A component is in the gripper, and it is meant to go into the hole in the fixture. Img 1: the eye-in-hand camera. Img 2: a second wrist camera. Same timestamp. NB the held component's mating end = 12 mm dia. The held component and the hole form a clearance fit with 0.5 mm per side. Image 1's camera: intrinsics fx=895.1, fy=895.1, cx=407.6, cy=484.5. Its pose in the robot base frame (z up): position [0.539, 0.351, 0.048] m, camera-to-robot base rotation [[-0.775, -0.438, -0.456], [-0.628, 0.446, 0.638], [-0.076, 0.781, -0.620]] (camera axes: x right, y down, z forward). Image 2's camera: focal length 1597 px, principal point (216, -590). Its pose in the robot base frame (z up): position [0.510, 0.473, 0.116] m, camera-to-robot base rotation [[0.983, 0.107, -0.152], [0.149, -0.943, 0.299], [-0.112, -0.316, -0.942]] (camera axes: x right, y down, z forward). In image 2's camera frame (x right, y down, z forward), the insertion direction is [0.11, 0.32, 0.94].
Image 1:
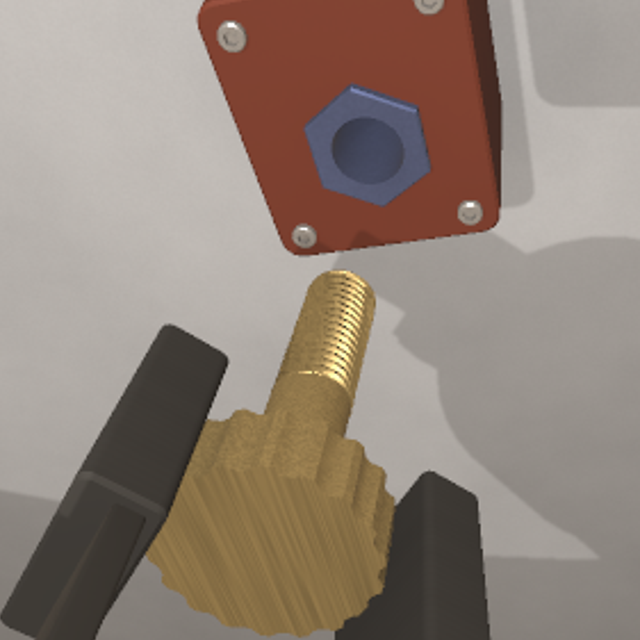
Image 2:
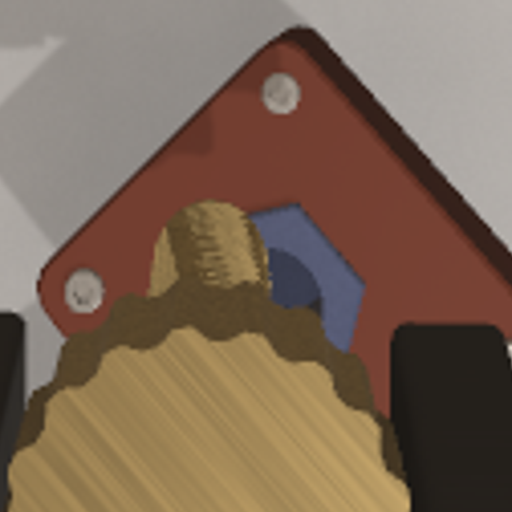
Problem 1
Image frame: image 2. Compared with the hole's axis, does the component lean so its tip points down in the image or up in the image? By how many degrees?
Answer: Up, 8°
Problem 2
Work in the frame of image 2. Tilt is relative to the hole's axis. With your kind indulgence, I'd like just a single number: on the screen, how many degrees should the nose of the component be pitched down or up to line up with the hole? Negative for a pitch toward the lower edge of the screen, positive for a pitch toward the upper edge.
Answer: -8°
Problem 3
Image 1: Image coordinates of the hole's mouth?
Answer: (367, 151)
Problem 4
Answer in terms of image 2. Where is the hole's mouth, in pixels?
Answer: (268, 309)
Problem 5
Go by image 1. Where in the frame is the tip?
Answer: (341, 300)
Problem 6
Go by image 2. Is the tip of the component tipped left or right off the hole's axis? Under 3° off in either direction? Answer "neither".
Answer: Left
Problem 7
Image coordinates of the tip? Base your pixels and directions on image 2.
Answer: (210, 258)
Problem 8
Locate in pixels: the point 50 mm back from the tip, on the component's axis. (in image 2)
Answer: (205, 488)
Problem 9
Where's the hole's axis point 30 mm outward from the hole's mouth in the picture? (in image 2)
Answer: (244, 372)
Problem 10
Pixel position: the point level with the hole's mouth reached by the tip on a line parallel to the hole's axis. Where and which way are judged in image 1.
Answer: (360, 202)
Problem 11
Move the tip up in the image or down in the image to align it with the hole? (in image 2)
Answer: Down
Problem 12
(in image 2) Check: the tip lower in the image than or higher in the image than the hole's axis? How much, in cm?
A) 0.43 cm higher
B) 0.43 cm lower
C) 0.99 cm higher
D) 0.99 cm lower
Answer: C
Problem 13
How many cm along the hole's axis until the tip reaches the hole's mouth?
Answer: 2.79 cm
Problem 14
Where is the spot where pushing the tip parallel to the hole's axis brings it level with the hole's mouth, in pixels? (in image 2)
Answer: (237, 215)
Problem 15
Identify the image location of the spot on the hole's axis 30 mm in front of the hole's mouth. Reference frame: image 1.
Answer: (347, 257)
